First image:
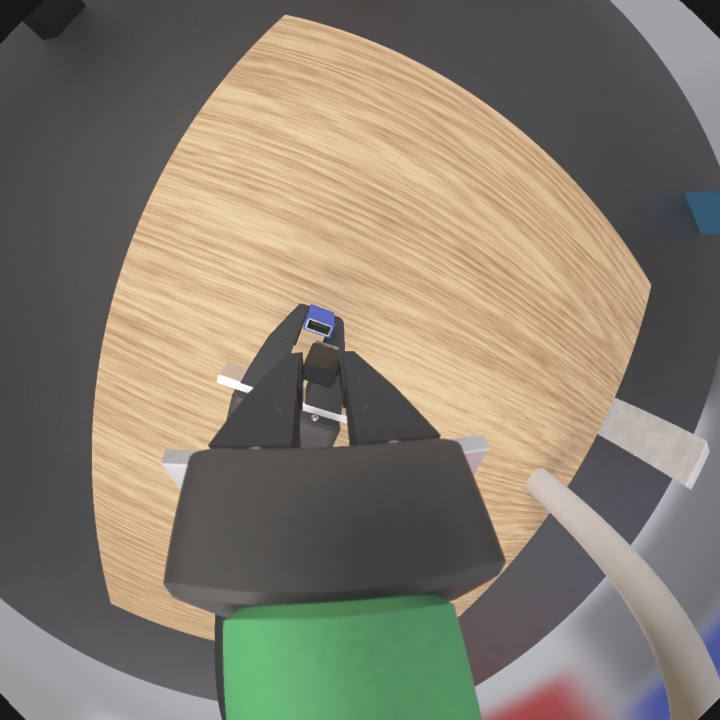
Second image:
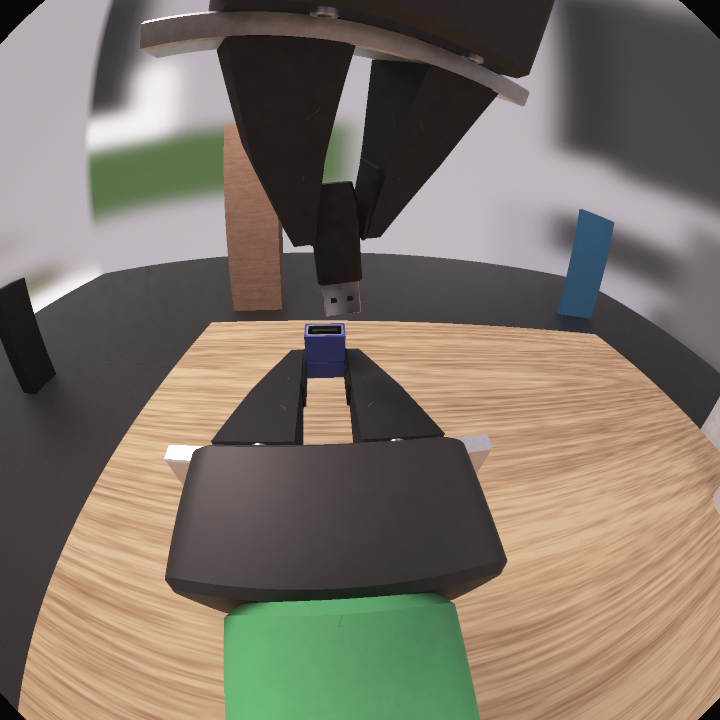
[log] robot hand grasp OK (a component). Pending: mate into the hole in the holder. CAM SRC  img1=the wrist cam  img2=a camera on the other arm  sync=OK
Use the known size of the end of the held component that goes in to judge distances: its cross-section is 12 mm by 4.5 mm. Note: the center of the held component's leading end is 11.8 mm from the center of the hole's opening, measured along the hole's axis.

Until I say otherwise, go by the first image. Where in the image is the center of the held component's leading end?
(326, 347)

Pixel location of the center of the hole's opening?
(318, 327)

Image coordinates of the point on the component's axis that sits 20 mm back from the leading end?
(323, 358)

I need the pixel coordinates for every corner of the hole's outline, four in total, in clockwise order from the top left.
(309, 319), (331, 327), (327, 335), (306, 327)

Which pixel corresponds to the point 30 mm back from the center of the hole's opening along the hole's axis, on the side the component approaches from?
(316, 351)

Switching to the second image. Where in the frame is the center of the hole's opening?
(324, 329)

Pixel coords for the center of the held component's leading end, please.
(342, 311)

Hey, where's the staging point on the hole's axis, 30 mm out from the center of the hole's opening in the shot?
(324, 257)

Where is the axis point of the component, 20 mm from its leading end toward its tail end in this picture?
(337, 255)

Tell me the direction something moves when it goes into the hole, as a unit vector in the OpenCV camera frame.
[-0.07, 0.68, 0.73]

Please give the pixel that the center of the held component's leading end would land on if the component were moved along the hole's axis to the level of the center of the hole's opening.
(341, 337)

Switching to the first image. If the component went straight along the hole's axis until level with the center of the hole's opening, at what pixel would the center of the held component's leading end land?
(326, 338)

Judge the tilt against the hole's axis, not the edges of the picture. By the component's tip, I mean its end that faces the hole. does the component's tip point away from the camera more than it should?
yes

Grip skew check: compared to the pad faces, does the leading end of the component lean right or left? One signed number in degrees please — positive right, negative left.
5

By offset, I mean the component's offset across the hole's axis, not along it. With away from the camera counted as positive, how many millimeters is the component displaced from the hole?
6.2 mm

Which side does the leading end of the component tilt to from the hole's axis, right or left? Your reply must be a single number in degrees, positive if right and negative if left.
3

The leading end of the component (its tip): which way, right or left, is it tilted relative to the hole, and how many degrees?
Right, 3°

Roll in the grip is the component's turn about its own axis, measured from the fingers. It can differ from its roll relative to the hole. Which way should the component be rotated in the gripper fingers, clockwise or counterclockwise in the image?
Counterclockwise

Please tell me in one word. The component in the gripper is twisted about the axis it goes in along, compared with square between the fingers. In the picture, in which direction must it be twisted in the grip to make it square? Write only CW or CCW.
CCW

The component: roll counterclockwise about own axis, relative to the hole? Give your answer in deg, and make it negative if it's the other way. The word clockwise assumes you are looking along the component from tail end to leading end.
3

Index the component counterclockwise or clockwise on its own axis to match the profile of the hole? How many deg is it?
clockwise, 3 deg

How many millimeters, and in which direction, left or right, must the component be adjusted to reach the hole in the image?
4.5 mm, left

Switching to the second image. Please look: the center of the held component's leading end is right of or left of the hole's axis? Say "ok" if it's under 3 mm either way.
right

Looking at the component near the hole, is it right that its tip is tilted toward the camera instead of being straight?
Yes

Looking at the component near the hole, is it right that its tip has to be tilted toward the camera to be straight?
No
